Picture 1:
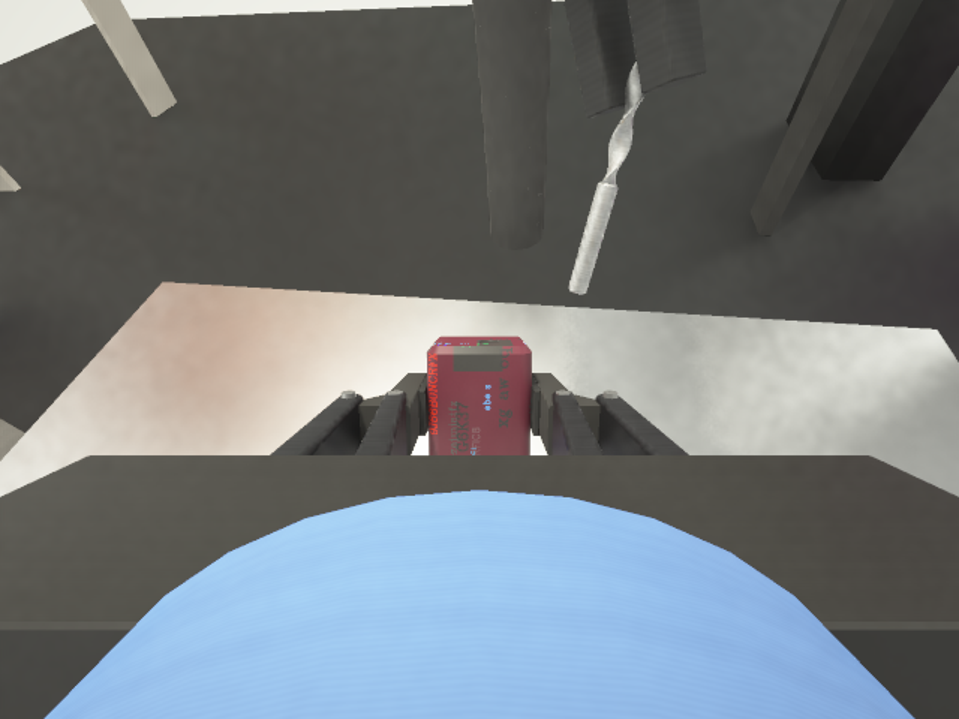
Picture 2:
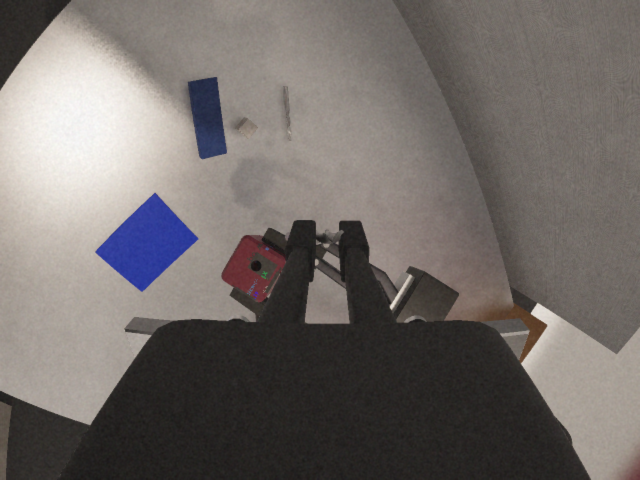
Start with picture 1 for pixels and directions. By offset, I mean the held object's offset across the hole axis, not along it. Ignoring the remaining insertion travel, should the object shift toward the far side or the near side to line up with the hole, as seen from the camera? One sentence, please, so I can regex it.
It should shift toward the far side.
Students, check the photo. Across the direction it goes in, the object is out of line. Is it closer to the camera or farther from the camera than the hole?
Closer
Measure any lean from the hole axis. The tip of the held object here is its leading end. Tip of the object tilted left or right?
Left
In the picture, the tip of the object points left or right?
left
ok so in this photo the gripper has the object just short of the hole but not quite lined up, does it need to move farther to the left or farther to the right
farther to the left
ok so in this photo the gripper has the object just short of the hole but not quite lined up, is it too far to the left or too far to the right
too far to the right
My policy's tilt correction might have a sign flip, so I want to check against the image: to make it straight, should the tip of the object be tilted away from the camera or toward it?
The tip should be tilted toward the camera.
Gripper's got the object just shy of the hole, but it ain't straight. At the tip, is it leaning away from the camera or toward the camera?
Away
